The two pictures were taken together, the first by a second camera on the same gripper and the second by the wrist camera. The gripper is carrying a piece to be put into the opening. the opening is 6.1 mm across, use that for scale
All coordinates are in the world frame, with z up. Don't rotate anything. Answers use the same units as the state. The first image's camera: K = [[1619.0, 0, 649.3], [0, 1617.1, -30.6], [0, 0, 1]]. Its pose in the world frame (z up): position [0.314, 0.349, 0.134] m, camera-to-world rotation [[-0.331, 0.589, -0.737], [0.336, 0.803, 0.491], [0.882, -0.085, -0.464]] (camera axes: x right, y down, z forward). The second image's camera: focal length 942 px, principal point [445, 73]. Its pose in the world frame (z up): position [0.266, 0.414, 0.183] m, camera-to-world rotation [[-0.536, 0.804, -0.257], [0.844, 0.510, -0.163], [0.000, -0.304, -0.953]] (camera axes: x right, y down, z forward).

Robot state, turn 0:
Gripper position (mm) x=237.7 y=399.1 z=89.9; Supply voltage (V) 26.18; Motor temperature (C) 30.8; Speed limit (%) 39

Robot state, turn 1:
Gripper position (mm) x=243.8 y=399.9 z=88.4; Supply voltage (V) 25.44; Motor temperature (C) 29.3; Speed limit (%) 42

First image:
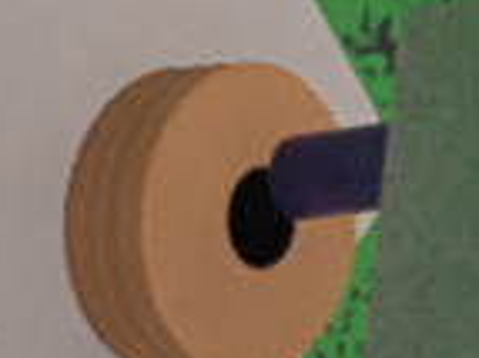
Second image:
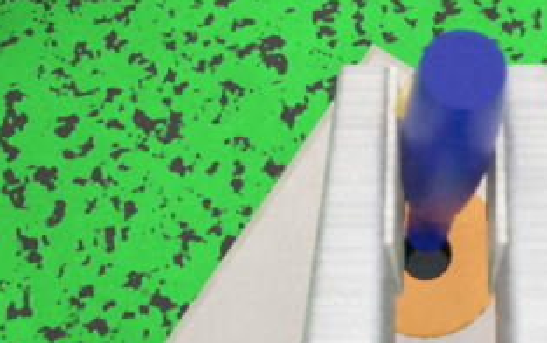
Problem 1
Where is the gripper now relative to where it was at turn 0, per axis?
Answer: x=6.1 y=0.8 z=-1.5

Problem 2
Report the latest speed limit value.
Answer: 42%

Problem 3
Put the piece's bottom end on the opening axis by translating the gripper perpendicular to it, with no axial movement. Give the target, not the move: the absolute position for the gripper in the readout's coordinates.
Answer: x=246.1 y=401.1 z=88.4

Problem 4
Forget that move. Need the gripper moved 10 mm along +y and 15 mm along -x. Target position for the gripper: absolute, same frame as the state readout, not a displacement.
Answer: x=228.8 y=409.9 z=88.4
